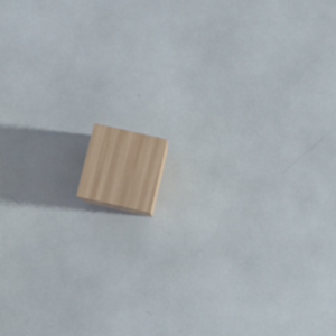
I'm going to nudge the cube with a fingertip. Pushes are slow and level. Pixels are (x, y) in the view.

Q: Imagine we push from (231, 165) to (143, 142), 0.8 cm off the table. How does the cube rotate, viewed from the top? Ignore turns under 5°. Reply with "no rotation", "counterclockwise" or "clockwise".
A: counterclockwise
